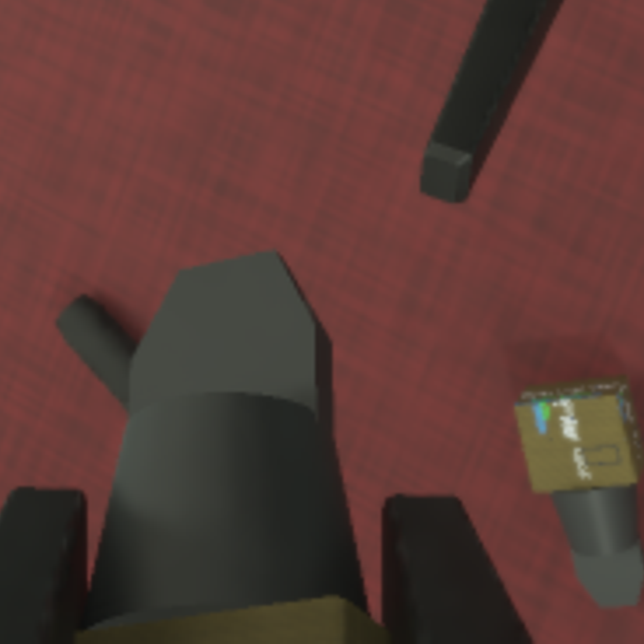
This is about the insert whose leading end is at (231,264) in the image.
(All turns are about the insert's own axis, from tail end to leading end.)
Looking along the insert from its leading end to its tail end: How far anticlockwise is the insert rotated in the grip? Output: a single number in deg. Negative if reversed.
-26.3

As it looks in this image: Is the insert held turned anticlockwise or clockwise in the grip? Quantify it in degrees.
Anticlockwise, 26.3 degrees
